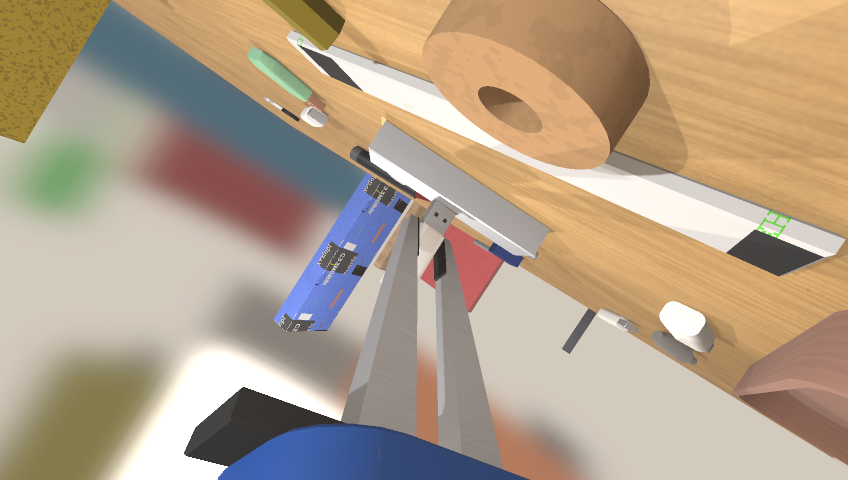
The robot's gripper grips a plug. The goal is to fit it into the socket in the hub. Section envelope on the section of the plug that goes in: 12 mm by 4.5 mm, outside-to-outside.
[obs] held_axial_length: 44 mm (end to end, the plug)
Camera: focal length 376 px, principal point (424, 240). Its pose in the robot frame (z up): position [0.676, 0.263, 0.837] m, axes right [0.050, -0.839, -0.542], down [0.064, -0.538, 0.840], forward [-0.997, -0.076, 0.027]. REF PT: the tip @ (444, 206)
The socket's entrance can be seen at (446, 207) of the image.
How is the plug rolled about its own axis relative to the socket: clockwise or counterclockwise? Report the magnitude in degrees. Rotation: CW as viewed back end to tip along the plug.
clockwise, 22 deg

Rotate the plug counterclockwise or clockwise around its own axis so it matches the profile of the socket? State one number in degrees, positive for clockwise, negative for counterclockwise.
-22

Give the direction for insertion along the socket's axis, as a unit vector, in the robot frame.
[-0.10, 0.00, -0.99]

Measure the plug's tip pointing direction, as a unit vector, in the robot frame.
[-0.12, 0.01, -0.99]

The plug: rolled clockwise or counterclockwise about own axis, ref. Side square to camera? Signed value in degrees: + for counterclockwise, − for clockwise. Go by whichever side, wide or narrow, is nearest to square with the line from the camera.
-26

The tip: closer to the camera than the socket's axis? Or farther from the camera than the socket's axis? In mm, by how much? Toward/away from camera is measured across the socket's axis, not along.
Hard to tell from this view: somewhere between 7.0 mm closer and 5.0 mm farther. A closer look or another angle would help.

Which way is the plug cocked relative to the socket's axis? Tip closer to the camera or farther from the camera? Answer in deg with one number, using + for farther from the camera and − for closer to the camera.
1

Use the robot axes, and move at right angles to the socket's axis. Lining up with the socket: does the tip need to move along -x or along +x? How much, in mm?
Unclear from this view: somewhere between 4.0 mm -x and 6.0 mm +x. A closer look or another angle would help.

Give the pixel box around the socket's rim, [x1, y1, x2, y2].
[434, 199, 458, 215]

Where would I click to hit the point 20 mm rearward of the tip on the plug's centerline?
(422, 243)

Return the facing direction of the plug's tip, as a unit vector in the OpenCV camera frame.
[0.52, -0.85, 0.09]

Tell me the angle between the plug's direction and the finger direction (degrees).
52 deg

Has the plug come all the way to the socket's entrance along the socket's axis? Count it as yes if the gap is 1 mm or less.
yes

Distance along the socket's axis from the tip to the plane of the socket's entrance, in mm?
0.2 mm

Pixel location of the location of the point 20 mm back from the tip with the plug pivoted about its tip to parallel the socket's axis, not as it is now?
(421, 243)

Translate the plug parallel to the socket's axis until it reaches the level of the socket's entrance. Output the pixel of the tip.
(445, 206)
